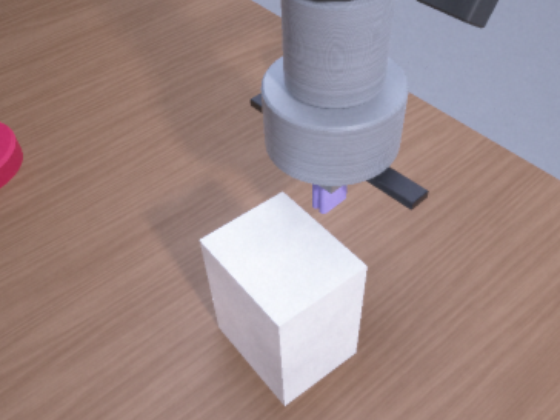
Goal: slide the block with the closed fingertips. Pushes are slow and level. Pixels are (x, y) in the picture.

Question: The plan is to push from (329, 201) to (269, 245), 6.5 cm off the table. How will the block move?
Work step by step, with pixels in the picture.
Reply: In the picture, it goes mostly left.
The center of mass is at (283, 300). Projected to the push's height, it's at (282, 282).
The push's line passes above the center of mass.
Pushing left, above the center of mass, turns it counterclockwise.
Answer: It slides, and turns counterclockwise by about 25° (seen from above).
